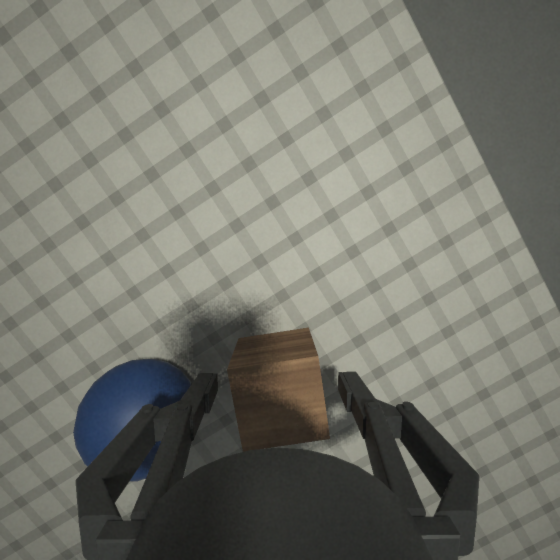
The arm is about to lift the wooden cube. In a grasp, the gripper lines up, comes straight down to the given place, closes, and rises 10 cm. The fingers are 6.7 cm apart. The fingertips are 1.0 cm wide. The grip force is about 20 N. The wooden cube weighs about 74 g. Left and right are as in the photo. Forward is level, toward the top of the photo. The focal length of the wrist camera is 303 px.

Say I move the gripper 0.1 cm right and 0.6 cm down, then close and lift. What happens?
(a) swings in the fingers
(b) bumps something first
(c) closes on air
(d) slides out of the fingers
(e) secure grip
e

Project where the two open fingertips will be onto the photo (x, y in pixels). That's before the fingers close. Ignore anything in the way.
(221, 376) and (337, 375)
